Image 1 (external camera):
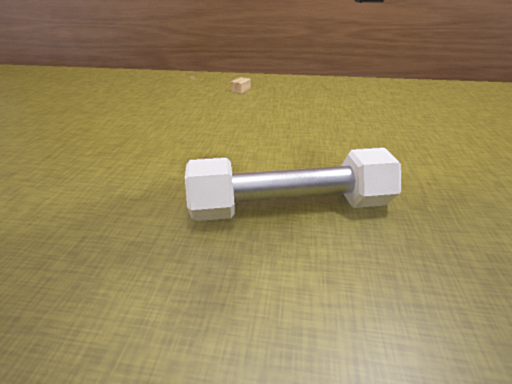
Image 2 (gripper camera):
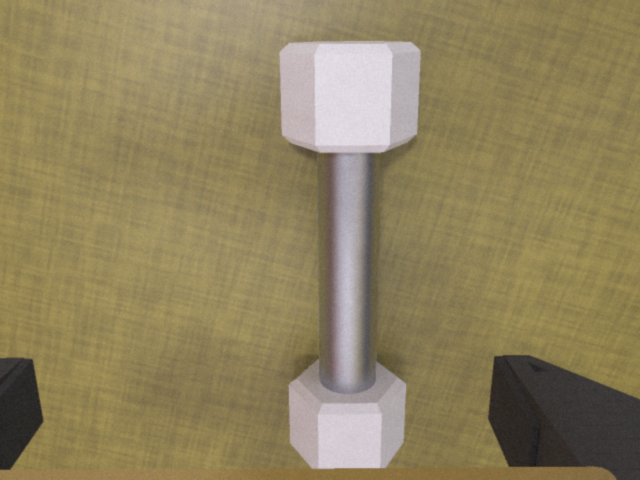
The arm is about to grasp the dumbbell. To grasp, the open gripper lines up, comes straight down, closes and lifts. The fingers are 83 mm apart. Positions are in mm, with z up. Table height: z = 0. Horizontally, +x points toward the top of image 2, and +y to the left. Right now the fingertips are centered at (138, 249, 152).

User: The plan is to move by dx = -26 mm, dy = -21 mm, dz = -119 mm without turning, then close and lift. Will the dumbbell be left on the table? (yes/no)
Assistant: yes

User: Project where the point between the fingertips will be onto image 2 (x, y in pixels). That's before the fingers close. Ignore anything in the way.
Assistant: (346, 273)

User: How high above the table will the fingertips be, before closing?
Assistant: 33 mm
